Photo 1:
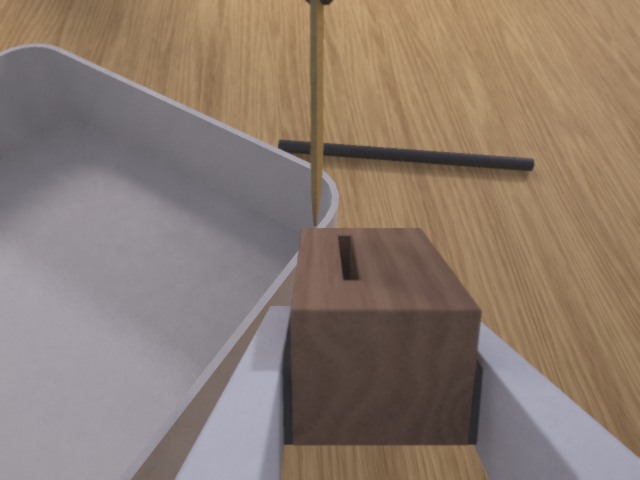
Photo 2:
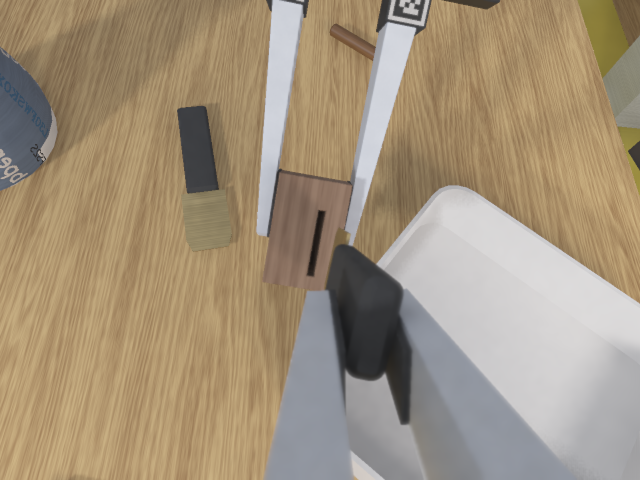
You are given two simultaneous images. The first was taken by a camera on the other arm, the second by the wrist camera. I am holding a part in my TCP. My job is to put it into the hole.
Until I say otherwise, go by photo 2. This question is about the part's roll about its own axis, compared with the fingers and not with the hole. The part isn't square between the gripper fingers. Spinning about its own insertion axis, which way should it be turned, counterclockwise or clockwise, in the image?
counterclockwise
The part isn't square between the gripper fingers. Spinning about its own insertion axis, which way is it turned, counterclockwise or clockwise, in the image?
clockwise
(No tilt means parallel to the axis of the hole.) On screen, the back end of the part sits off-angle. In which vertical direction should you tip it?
Down
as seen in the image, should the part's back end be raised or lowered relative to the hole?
it should be lowered.
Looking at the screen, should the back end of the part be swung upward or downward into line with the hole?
downward
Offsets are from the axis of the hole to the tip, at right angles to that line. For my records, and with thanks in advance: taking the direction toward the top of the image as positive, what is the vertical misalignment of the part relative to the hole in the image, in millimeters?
-4.5 mm
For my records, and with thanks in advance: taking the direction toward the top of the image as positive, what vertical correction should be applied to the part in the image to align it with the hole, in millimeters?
+4.5 mm
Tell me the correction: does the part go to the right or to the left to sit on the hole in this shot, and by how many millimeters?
To the left, 5.9 millimeters
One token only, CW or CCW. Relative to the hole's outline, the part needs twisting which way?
CCW
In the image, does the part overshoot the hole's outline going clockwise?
Yes.
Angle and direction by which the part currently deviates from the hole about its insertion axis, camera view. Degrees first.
3° clockwise
